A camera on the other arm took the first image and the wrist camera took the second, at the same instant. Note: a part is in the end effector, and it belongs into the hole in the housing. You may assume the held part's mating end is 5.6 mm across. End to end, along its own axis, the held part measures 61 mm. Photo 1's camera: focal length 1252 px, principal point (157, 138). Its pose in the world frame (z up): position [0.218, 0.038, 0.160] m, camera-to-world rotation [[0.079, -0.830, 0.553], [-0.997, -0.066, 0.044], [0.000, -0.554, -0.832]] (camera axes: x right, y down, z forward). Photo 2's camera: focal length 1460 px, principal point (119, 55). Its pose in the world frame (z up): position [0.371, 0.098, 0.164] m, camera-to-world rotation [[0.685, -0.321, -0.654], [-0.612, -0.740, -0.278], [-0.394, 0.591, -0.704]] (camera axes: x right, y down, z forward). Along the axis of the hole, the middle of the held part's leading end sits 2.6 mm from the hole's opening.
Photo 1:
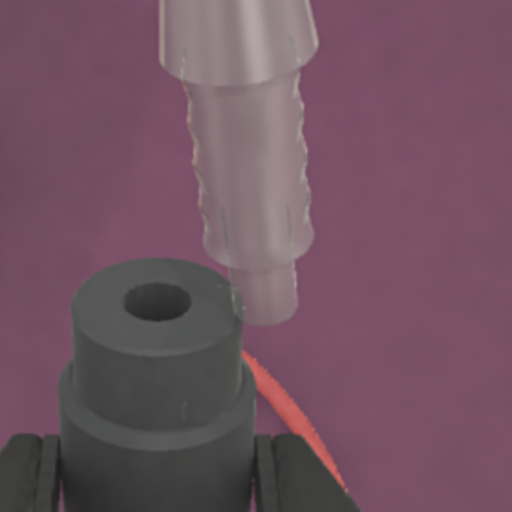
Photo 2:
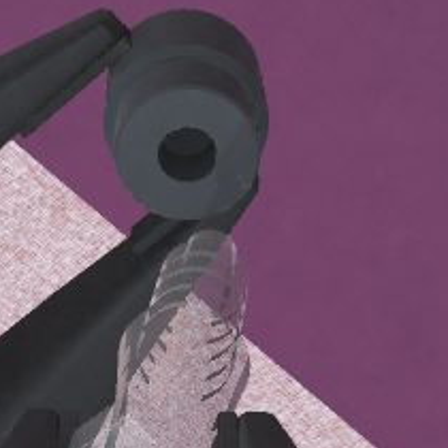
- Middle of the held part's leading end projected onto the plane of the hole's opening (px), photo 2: (210, 241)

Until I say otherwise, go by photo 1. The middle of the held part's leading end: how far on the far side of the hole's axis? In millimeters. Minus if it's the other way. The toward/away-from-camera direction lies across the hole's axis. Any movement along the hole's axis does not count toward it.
-4.4

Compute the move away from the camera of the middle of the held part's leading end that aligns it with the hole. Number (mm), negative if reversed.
4.4
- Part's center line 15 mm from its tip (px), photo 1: (250, 161)
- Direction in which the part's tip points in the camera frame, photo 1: [0.13, 0.86, 0.50]

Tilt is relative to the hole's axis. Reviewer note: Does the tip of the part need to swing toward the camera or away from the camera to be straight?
The tip needs to swing 4° toward the camera.

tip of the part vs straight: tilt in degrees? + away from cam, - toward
+4°
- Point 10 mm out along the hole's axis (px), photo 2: (189, 193)

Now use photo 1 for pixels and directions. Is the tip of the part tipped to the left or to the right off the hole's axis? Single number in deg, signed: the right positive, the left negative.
7

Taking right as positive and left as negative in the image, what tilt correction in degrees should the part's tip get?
-7°
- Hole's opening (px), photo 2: (187, 155)
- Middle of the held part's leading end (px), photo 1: (265, 307)
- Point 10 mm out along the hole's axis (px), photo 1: (157, 205)
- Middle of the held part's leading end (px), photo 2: (211, 252)
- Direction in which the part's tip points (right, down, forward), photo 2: [0.16, -0.27, 0.95]
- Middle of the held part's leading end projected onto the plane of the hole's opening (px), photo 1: (264, 331)

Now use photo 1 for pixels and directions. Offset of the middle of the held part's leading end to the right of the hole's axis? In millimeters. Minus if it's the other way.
9.7
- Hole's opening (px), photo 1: (157, 301)
